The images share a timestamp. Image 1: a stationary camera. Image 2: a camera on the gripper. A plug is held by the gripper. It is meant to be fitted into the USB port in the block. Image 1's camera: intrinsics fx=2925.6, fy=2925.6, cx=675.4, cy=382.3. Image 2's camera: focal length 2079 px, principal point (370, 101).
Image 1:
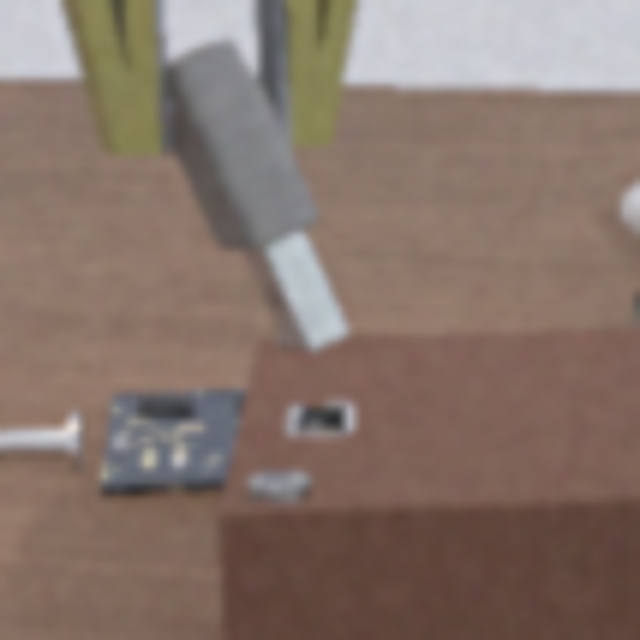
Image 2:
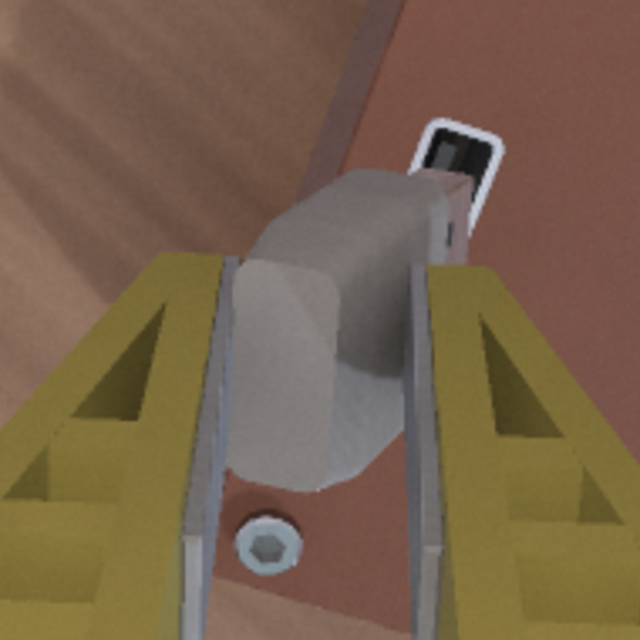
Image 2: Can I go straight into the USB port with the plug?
Not yet. Swing the plug's rear end 19.4° right and 10.0° away from the camera, pivoting on its tip. Turn it 16.6° clockwise, as seen from its rear end. Then push it straight in.
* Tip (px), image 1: (316, 340)
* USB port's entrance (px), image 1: (321, 419)
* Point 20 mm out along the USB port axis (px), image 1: (314, 231)
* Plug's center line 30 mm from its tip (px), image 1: (197, 76)
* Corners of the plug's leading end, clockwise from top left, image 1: (284, 346), (321, 328), (350, 334), (311, 352)
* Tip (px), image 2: (440, 244)
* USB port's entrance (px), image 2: (439, 203)
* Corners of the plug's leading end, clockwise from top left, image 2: (419, 165), (474, 174), (462, 322), (408, 312)
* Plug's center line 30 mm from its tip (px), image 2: (295, 364)
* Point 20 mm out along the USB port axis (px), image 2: (448, 310)
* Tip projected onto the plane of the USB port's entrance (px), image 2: (437, 202)
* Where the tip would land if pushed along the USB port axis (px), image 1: (319, 419)
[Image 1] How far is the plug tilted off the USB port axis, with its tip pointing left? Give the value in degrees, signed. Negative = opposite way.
-21.7
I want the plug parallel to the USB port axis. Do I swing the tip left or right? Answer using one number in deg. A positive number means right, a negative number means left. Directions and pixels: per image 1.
-21.7
